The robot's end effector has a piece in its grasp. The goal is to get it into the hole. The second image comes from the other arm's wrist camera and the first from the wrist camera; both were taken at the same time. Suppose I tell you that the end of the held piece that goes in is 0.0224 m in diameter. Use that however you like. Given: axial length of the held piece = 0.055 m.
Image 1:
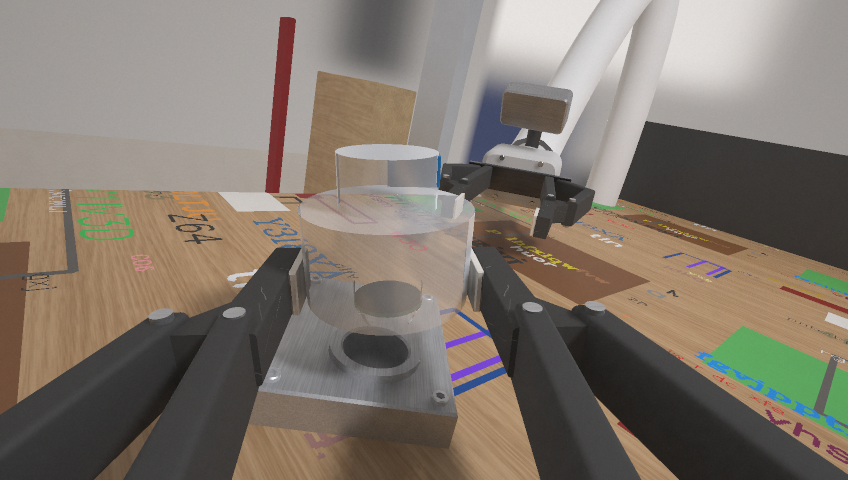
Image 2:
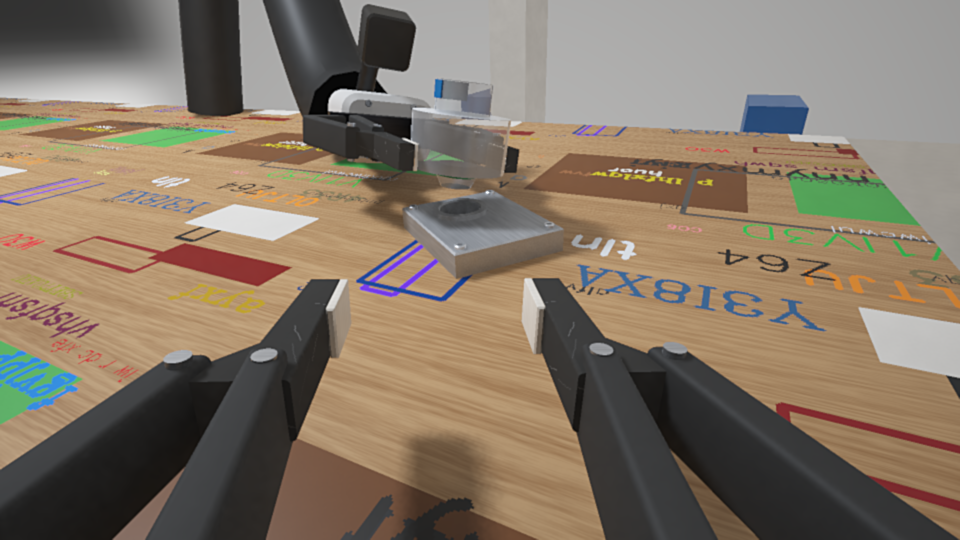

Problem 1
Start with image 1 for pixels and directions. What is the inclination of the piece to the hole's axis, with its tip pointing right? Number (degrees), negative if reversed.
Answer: 10.2
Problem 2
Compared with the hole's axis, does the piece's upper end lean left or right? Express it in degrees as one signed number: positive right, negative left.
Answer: -10.2
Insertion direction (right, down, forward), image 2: [0.04, 0.89, 0.45]
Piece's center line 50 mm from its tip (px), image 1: x=387, y=168
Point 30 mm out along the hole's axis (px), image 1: x=392, y=267
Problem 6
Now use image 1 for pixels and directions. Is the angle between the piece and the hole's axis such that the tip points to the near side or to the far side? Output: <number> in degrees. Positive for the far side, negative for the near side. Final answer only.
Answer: 2.2
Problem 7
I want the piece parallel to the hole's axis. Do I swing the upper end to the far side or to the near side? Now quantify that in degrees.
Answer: Far side, 2.2 degrees
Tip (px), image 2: x=455, y=186
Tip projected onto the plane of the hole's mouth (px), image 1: x=381, y=347
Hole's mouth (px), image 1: x=376, y=345
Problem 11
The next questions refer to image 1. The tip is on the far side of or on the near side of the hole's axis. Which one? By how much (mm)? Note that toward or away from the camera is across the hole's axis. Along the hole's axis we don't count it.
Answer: Near side, 0.1 mm
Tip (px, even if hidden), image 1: x=388, y=316
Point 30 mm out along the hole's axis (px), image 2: x=456, y=154
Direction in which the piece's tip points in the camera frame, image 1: [-0.03, 0.93, 0.36]
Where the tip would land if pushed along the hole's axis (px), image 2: x=456, y=207
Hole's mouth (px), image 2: x=459, y=206
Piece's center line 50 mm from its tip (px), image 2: x=464, y=91
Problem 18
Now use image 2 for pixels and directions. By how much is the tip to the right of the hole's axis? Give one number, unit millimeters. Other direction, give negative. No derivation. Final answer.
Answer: -1.9
